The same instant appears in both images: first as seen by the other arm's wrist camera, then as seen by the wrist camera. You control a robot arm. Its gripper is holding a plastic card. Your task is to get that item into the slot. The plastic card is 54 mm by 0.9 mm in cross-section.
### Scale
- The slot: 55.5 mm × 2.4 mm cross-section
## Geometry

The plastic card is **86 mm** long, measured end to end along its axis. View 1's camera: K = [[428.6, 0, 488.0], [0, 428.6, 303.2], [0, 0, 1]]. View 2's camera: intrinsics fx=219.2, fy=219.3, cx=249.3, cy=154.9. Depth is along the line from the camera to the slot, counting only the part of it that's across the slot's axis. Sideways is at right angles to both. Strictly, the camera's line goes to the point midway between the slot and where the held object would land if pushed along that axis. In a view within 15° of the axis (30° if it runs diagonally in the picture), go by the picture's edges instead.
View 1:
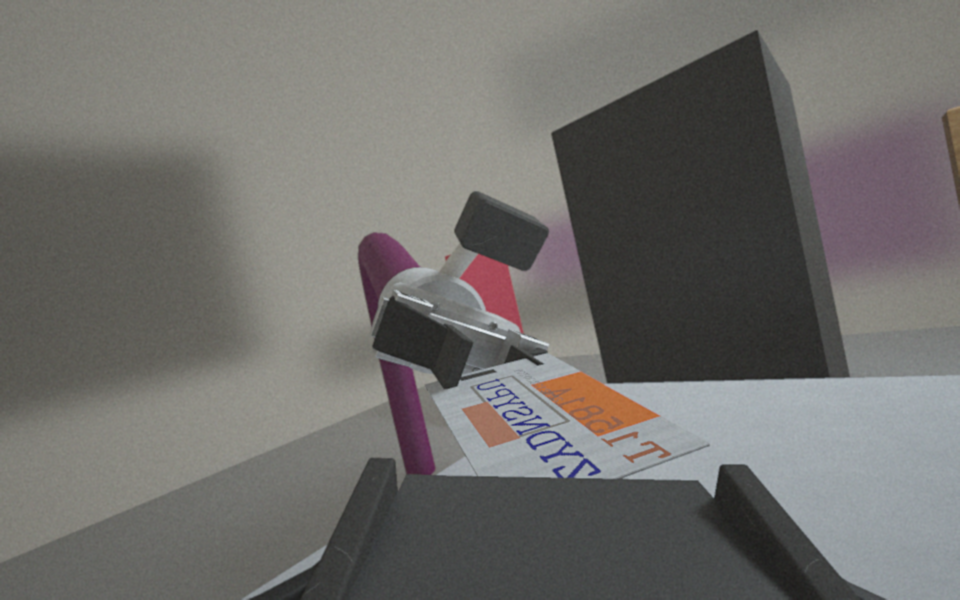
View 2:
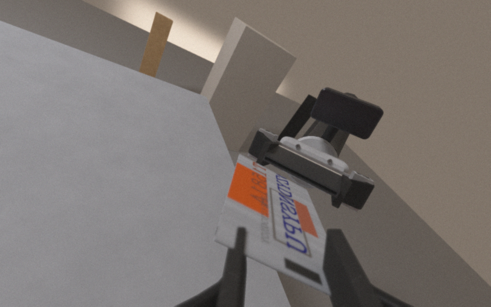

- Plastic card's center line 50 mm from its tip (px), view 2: (279, 212)
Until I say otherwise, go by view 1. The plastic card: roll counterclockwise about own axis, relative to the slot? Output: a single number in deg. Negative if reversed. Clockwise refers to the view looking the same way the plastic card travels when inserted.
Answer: -9
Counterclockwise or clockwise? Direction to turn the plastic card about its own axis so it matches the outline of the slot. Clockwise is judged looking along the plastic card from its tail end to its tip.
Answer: Counterclockwise
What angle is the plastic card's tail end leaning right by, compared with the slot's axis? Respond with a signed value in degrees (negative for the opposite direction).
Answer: -19
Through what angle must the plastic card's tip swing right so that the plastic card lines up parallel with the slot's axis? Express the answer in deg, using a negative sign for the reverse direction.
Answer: -19
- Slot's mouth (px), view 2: (298, 175)
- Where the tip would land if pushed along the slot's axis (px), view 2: (277, 168)
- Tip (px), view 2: (273, 172)
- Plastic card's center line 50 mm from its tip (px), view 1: (524, 400)
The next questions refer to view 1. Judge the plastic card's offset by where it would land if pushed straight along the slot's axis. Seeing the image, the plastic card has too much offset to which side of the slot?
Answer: The right
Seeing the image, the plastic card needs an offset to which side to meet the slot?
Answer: The left
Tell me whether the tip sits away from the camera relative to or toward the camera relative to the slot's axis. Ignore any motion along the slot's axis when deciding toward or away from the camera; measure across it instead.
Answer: Away
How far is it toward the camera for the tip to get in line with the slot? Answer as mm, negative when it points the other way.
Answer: 8.3
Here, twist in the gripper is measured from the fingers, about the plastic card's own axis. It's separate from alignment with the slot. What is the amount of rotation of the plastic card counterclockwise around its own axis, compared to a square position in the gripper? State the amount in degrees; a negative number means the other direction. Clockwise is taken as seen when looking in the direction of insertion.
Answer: -29
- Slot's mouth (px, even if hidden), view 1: (549, 489)
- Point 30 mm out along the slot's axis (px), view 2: (288, 190)
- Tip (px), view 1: (615, 479)
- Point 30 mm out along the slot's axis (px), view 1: (538, 430)
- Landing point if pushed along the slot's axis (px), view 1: (628, 505)
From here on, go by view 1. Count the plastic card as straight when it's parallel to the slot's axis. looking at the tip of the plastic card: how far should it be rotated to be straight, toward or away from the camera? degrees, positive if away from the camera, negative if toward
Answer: -11°
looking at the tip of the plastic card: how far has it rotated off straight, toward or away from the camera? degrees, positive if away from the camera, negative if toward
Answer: +11°
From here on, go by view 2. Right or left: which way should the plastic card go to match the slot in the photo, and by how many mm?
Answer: Right, 15.7 mm
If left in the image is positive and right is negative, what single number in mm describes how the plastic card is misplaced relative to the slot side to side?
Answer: +15.7 mm
